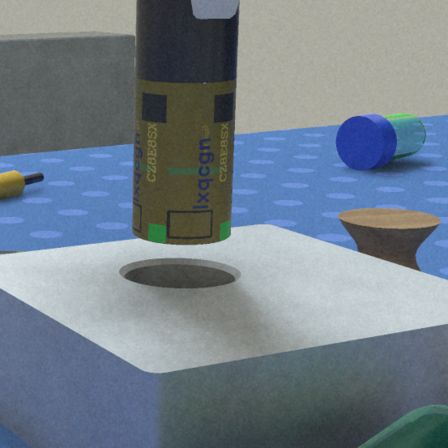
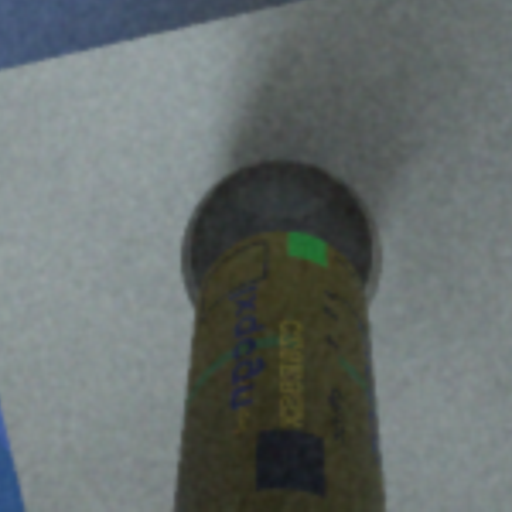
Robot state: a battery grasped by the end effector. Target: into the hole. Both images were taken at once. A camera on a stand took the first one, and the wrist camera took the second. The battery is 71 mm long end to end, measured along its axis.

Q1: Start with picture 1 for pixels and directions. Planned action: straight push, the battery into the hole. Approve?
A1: Yes. It's lined up and straight, so push it straight in.

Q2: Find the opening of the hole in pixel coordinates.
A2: [179, 272]

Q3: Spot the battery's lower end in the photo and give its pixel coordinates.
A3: [181, 234]

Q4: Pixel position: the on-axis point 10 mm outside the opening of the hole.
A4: [180, 227]

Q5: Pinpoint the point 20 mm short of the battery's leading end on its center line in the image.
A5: [183, 141]

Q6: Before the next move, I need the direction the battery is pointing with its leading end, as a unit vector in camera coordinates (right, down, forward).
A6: [0.00, 0.97, 0.24]

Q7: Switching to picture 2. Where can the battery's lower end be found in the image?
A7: [281, 313]

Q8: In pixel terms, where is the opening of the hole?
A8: [281, 259]

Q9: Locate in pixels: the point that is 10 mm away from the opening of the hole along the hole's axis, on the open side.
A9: [280, 323]

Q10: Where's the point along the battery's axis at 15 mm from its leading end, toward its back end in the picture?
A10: [280, 431]

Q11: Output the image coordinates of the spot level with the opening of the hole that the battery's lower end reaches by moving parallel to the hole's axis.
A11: [282, 259]

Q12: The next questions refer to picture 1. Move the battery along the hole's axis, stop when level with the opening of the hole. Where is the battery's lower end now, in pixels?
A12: [180, 272]
